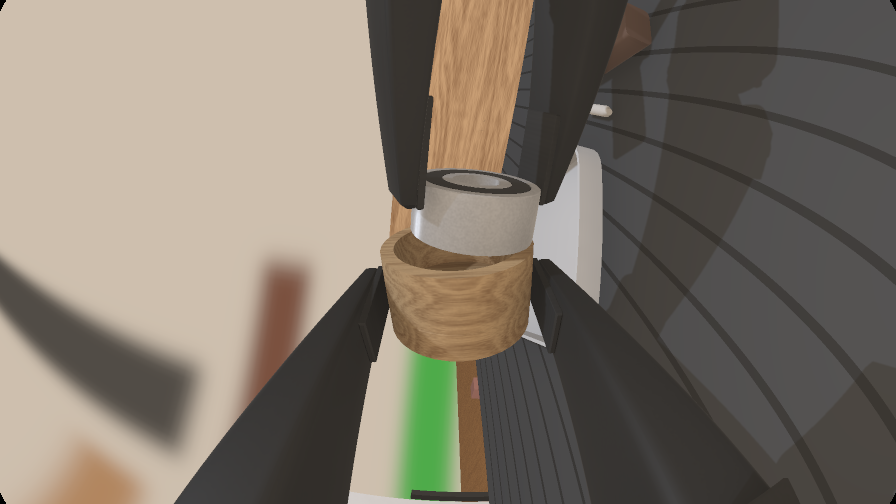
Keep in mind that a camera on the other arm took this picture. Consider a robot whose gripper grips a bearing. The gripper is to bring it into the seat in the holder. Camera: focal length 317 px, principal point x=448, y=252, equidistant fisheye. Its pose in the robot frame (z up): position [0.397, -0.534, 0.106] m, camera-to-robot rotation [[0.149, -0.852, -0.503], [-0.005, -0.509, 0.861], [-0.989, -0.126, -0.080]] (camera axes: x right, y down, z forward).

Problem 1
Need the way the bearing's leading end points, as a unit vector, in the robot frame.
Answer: [-0.99, -0.10, -0.07]
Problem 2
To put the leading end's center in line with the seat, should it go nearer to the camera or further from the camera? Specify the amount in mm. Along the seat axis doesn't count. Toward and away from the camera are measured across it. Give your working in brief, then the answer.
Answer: Leading end at x=471, y=229, seat at x=456, y=241
Gap along the axis ≈ 3.0 mm
Pushed straight in, it lands at x=472, y=237
Its miss has a component of 3.4 px further from the camera
Scale that way ≈ 1.09 px/mm
Offset = 3.4 / 1.09 = 3.1 mm
Answer: 3.1 mm nearer
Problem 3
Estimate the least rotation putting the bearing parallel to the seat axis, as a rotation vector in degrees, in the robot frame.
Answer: [1, -8, 1]
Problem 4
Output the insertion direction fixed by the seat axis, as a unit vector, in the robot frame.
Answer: [-0.97, -0.12, -0.21]
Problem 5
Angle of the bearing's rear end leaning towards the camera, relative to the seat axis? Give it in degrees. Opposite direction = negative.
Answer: 1
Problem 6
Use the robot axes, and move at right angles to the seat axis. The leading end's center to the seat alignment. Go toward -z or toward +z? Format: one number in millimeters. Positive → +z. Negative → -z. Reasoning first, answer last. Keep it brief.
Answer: Move to the right ≈ -5.3 mm, along [0.21, -0.03, -0.98]
Move further from the camera ≈ -3.1 mm, along [-0.11, 0.99, -0.05]
z: -5.3 × -0.98 + -3.1 × -0.05 = 5.3 mm
Answer: 5.3
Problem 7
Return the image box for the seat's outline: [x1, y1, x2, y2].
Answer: [393, 221, 519, 270]
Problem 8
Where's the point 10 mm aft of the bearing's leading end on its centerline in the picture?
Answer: x=474, y=201
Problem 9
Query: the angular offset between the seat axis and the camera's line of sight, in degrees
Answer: 68
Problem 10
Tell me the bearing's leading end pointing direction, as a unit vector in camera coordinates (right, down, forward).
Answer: [-0.08, 0.91, 0.42]
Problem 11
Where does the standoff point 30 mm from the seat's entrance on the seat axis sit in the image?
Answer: x=451, y=151
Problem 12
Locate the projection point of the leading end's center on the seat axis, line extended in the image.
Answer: x=456, y=233
